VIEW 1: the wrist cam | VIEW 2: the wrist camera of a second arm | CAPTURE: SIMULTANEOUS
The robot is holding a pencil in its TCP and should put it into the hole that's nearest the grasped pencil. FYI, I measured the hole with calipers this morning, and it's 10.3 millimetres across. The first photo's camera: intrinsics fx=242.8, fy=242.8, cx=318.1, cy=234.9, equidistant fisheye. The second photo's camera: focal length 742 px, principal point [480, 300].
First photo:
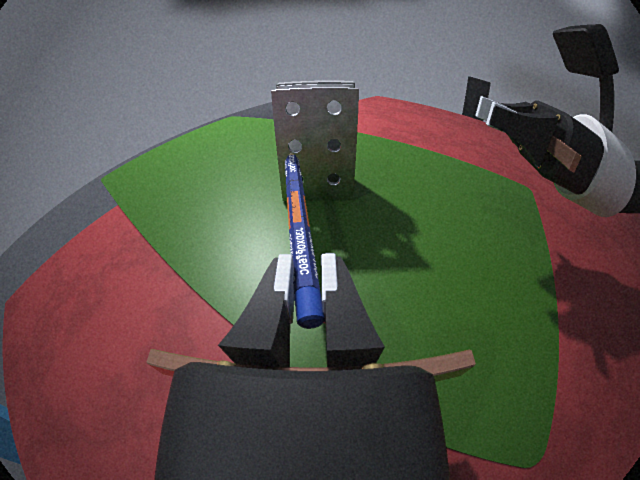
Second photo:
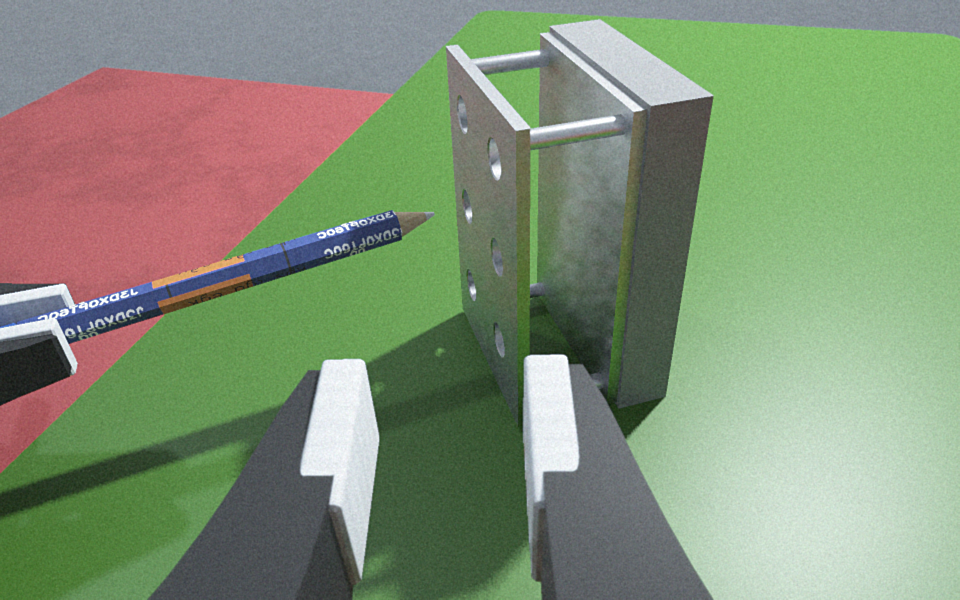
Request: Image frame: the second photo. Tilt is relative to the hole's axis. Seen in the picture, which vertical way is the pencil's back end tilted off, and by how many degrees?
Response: Down, 6.4°

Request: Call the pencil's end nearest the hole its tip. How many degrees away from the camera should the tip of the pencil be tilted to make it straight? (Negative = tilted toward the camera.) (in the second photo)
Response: -5.2°

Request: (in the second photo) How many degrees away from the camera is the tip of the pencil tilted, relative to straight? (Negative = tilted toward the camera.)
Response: 5.2°

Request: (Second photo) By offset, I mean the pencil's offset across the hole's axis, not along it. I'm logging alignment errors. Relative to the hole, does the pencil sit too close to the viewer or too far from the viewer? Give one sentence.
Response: It sits too far from the viewer.

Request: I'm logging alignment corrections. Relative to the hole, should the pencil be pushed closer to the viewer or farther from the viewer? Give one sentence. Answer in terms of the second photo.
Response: It should be pushed closer to the viewer.
